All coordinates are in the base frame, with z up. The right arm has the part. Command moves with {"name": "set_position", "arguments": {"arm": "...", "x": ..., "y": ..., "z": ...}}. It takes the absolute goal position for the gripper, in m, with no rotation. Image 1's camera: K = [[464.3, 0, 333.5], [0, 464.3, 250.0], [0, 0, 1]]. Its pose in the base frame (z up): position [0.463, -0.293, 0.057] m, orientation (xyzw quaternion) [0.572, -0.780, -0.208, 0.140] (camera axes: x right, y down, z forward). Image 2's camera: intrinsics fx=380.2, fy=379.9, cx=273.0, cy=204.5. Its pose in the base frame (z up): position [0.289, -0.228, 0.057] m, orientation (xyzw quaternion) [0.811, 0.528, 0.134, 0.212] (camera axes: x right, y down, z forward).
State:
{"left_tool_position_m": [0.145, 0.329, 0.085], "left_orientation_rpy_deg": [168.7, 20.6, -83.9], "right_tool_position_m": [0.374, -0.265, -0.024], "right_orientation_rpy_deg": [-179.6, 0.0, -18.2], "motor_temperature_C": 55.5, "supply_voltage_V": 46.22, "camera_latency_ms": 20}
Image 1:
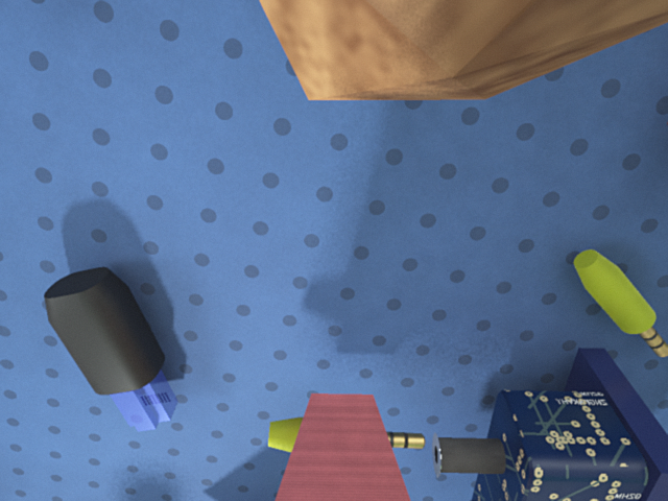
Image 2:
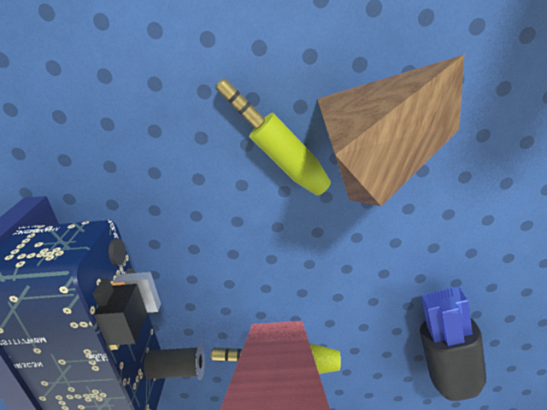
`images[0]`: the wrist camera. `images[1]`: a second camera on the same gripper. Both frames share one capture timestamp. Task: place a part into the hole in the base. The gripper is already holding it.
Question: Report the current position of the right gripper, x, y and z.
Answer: [0.374, -0.265, -0.024]
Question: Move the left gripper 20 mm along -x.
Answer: {"name": "set_position", "arguments": {"arm": "left", "x": 0.125, "y": 0.329, "z": 0.085}}
